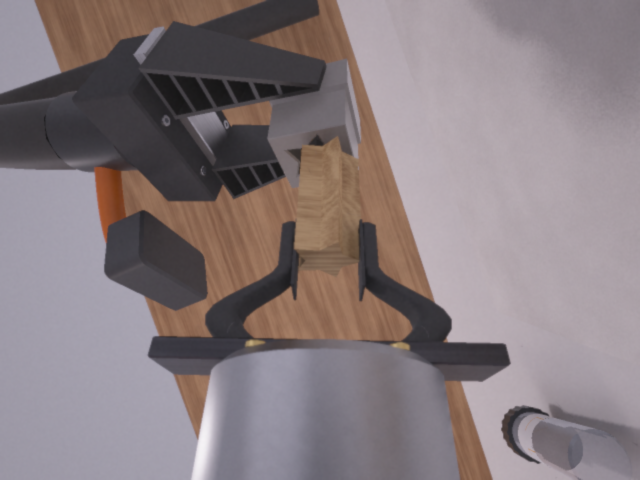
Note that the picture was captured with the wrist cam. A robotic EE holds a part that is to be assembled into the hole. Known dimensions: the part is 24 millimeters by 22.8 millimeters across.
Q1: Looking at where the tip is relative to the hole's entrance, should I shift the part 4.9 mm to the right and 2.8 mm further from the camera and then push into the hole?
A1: No. That move goes the wrong way. Turn the part 14° anticlockwise, as seen from its tail end. Move the part 4.9 mm to the left and 2.8 mm further from the camera. Then guide it straight in.
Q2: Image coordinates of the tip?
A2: (327, 158)
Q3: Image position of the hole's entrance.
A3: (315, 159)
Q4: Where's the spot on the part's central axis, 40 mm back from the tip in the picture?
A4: (326, 239)
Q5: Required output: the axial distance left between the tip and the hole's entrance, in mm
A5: 2.1 mm
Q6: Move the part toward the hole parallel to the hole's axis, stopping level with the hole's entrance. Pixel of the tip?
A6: (327, 155)
